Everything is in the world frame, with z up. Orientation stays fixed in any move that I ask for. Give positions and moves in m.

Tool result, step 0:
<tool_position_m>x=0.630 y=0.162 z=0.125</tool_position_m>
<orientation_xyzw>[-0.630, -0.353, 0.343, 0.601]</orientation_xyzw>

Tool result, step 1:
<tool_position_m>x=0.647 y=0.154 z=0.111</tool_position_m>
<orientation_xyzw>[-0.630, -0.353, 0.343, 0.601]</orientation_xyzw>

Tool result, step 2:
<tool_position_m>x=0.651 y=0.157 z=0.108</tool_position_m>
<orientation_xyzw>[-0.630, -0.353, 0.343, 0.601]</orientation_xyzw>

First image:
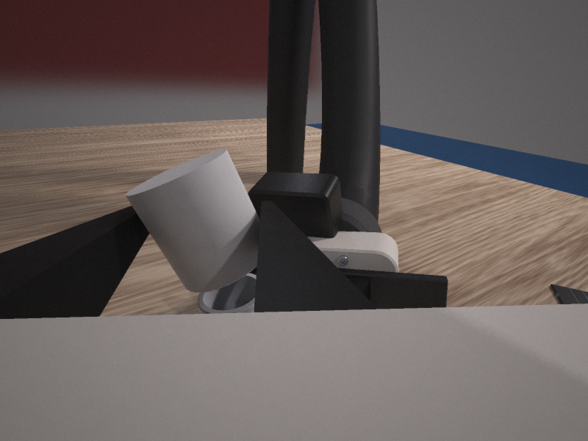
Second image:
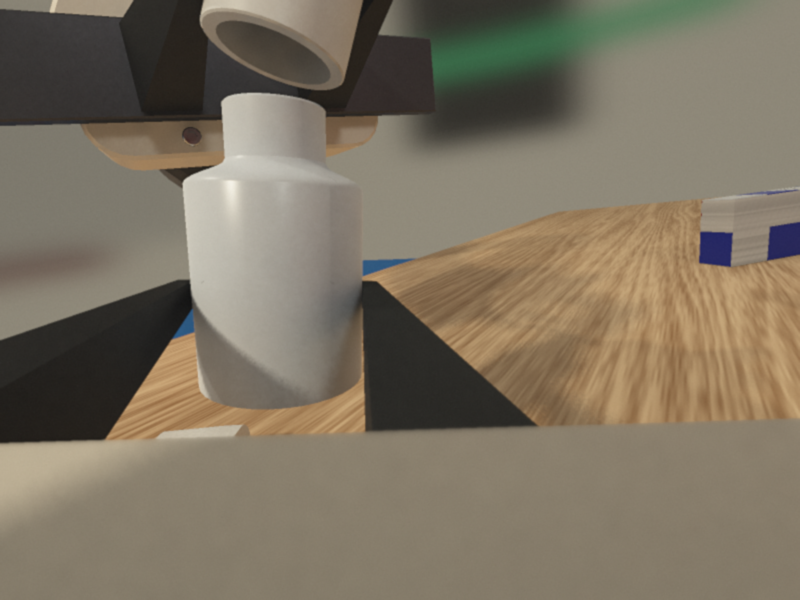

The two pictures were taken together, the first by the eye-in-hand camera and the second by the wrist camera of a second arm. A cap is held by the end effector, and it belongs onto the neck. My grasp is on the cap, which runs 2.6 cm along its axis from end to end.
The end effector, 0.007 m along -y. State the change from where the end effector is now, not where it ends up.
x=0.000 y=-0.007 z=0.000
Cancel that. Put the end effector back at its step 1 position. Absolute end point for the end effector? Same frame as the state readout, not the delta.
x=0.647 y=0.154 z=0.111
